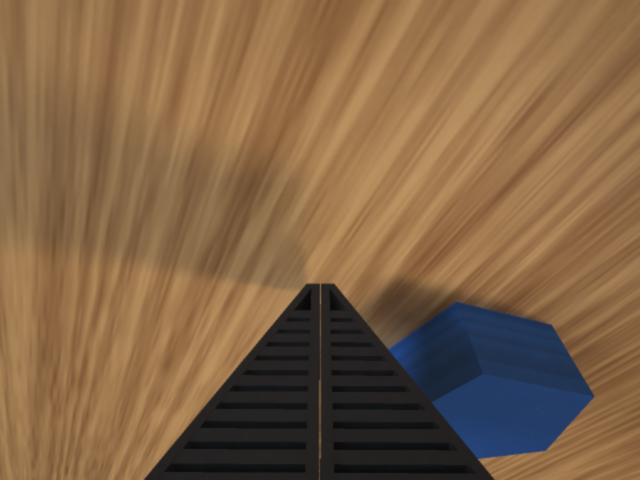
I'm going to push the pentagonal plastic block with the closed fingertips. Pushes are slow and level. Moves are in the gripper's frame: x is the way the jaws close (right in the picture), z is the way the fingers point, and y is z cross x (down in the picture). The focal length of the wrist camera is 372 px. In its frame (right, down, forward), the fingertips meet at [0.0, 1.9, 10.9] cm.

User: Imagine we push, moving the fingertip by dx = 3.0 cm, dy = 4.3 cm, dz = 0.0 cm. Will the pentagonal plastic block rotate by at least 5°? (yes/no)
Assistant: yes

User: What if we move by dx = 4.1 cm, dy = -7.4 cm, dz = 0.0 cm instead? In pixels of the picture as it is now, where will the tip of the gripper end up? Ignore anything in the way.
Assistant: [565, 5]

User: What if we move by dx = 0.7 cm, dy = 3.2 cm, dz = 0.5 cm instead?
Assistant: [338, 353]
